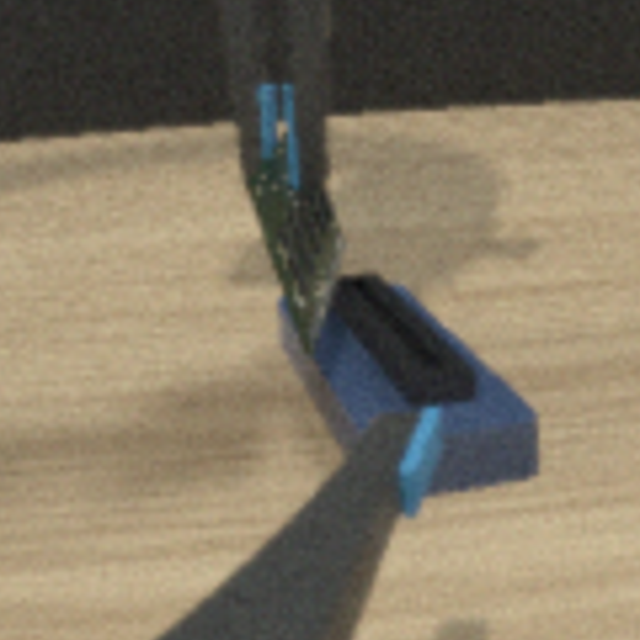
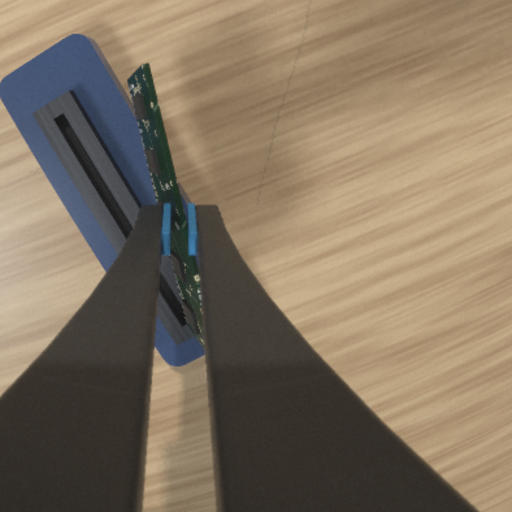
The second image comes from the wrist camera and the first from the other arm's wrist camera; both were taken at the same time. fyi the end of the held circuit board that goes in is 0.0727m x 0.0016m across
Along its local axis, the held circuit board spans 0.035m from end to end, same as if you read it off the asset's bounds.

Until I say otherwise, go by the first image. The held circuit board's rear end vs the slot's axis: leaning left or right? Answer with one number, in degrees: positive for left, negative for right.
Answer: 14
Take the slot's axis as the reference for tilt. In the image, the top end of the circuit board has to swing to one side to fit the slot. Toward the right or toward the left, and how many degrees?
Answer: Toward the right, 14°
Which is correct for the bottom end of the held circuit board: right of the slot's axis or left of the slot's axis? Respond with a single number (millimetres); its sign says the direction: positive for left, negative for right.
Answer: 13.3
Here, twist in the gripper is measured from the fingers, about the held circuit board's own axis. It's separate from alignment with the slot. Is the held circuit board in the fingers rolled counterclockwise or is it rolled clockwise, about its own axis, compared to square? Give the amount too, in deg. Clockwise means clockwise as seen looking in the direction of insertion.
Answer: 14° counterclockwise
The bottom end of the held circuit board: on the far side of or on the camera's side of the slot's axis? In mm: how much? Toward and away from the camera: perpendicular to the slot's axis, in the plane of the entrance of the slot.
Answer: 3.3 mm to the camera's side
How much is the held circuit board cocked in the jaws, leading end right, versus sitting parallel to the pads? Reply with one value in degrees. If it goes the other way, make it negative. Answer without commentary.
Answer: 11
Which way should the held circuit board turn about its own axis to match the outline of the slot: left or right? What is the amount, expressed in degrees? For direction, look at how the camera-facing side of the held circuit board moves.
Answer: 17° right
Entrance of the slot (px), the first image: (390, 318)
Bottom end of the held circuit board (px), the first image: (328, 295)
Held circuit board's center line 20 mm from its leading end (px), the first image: (299, 210)
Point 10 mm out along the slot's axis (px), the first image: (388, 274)
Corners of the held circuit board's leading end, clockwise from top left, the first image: (339, 250), (345, 248), (315, 352), (307, 354)
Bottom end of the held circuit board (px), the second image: (159, 205)
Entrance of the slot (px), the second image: (123, 223)
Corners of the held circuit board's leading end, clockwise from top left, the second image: (128, 85), (133, 83), (190, 318), (185, 319)
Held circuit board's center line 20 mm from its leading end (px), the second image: (172, 213)
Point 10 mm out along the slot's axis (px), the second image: (118, 232)
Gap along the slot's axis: 7.1 mm
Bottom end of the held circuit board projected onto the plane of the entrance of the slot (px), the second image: (161, 199)
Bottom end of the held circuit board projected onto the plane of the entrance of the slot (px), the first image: (331, 326)
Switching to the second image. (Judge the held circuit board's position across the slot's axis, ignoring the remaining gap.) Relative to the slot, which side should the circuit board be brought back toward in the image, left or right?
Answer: Left
